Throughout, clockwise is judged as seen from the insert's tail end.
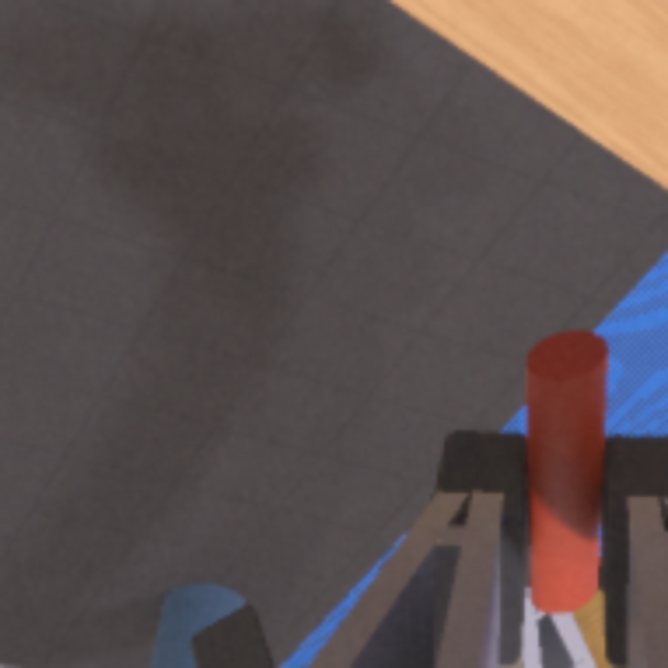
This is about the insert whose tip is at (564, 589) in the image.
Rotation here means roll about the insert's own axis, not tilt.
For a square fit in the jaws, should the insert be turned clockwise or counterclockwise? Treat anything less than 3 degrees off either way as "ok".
clockwise
